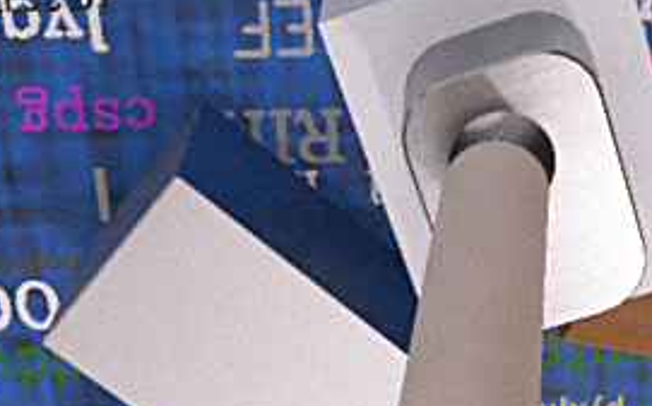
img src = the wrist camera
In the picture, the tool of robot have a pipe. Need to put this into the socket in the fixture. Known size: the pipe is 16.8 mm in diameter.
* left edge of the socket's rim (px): [448, 170]
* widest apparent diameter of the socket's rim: 108 px
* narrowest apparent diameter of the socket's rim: 103 px
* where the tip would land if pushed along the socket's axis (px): [493, 173]

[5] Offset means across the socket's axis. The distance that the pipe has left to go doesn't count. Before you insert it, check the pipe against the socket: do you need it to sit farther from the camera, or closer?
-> Closer

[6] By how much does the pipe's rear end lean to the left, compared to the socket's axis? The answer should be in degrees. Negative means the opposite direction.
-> +4

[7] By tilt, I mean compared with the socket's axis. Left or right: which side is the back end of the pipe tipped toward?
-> Left
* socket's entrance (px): [502, 164]
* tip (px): [495, 193]
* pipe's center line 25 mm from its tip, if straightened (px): [500, 257]
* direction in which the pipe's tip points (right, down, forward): [0.10, -0.56, 0.83]
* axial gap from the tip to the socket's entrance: 9.0 mm
